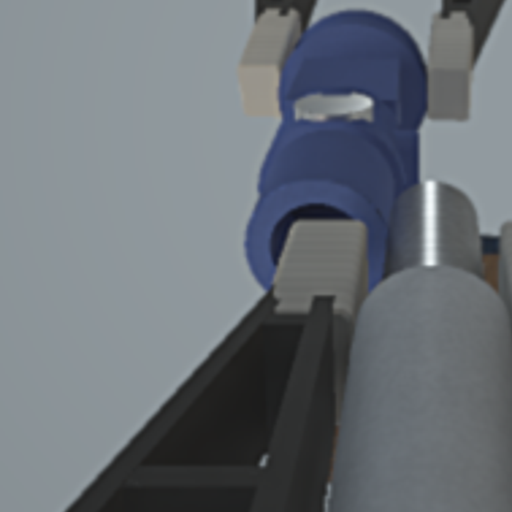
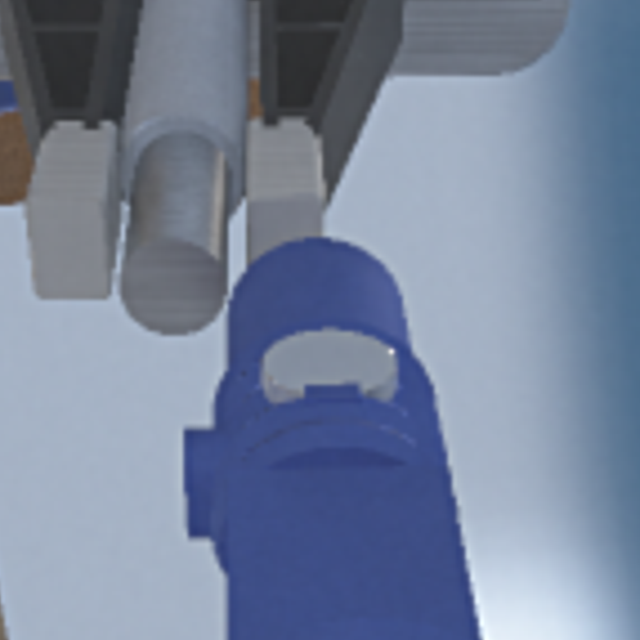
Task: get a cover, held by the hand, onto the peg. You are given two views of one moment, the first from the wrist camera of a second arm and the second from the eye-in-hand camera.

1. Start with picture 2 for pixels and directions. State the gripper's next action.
Shift the cover 18.1 mm left and 3.7 mm towards the camera. Then guide it straight on.
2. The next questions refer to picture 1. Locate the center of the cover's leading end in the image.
[317, 247]
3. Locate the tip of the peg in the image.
[433, 223]
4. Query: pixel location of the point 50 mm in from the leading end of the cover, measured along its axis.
[341, 144]
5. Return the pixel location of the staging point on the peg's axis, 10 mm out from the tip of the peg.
[433, 199]
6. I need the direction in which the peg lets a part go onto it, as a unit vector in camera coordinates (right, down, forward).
[0.00, 0.29, -0.96]
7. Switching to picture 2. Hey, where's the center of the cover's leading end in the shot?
[315, 317]
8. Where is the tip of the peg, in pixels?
[173, 288]
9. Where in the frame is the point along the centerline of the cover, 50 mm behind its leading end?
[336, 547]
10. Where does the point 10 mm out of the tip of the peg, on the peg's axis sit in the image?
[169, 326]
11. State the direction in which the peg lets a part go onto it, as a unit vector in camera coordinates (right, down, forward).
[-0.04, -0.59, 0.81]
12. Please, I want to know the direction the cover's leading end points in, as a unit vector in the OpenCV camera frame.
[-0.05, -0.58, 0.81]
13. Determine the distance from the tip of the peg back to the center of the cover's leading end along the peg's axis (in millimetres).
0.5 mm
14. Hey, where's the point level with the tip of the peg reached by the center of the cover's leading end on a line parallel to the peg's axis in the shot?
[315, 316]
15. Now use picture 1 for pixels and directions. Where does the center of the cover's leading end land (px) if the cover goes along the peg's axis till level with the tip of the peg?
[317, 248]
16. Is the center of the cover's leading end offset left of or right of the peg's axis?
Left
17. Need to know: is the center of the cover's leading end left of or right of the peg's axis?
Left
